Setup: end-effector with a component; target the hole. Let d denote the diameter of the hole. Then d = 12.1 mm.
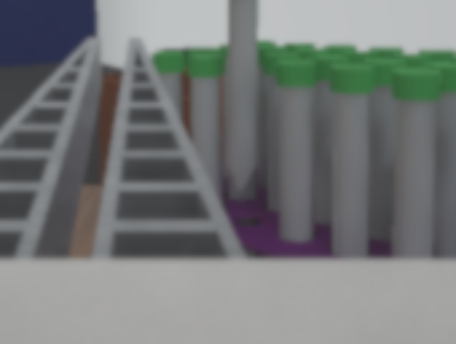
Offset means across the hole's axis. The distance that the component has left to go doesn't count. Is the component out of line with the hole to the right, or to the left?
left
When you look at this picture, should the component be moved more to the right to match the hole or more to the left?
right
